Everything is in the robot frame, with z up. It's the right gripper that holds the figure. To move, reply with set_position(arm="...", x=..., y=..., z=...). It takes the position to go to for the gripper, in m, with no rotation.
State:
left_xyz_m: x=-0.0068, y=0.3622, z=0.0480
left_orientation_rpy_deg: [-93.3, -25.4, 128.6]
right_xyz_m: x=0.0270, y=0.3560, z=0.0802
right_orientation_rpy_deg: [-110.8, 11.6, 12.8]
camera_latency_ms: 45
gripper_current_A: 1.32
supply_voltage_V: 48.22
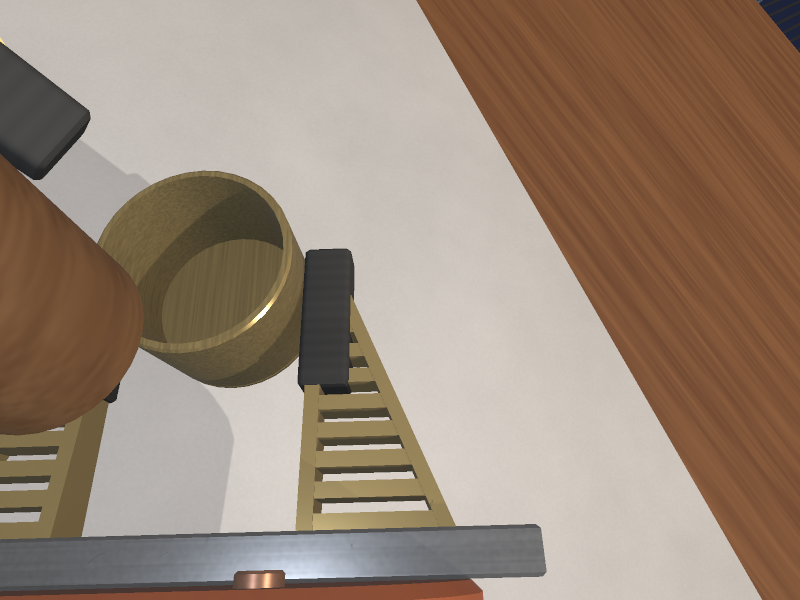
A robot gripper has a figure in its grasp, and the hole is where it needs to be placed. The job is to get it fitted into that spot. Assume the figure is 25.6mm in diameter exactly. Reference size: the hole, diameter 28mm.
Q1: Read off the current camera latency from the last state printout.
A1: 45 ms

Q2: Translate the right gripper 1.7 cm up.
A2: set_position(arm="right", x=0.0270, y=0.3560, z=0.0972)
